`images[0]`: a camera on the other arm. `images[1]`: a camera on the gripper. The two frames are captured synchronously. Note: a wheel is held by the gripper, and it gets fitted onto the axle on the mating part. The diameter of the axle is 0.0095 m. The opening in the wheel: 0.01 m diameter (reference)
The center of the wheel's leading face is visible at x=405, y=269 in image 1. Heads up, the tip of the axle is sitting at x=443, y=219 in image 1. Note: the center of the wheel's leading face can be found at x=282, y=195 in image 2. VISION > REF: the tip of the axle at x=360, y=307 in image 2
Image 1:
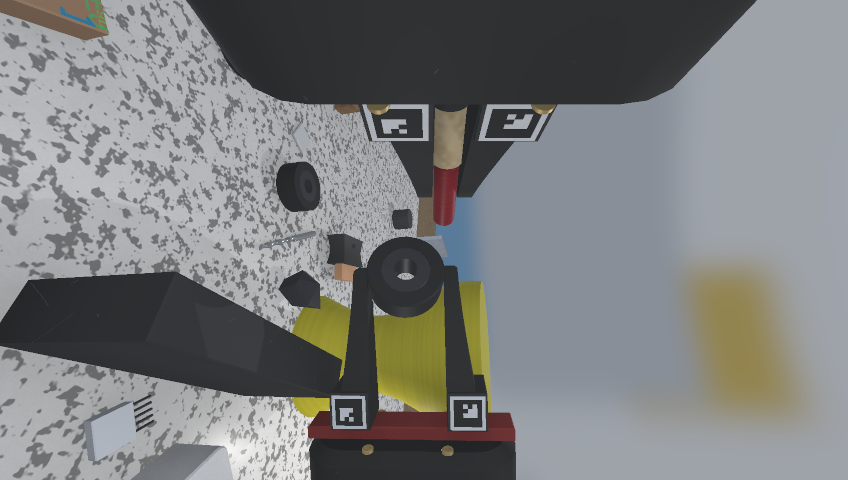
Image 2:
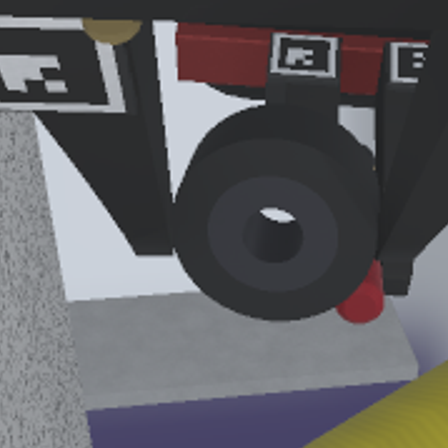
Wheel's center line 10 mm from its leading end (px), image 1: x=405, y=279
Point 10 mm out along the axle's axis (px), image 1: x=442, y=232
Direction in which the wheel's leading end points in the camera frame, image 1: [0.07, -0.51, -0.86]
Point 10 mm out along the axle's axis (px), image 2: x=361, y=336
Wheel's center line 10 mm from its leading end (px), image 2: x=275, y=224
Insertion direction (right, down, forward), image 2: [0.05, -0.60, 0.80]
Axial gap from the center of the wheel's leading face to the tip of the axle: 3.7 mm
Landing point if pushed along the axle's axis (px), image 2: x=282, y=186
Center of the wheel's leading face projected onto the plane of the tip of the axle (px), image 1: x=405, y=264
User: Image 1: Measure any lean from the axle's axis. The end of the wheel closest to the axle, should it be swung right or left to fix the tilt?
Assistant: It should be swung left.
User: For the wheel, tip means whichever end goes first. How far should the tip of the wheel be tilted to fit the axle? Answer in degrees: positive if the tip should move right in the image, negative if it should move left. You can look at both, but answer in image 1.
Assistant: -4°
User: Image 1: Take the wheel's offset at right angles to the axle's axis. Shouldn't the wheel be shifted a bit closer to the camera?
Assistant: No
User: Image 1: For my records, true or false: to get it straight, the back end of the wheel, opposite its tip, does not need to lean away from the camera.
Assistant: True
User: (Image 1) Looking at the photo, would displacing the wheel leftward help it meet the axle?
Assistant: No
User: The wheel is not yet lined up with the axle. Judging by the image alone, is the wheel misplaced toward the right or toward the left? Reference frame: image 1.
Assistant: Toward the left
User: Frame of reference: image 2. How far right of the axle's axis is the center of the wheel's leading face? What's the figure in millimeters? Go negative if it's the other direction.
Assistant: -14.2
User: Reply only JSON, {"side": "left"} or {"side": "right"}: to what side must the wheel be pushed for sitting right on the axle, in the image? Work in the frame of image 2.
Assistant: {"side": "right"}
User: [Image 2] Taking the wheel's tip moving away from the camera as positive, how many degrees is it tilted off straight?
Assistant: -3°
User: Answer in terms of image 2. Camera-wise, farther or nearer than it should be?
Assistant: Nearer
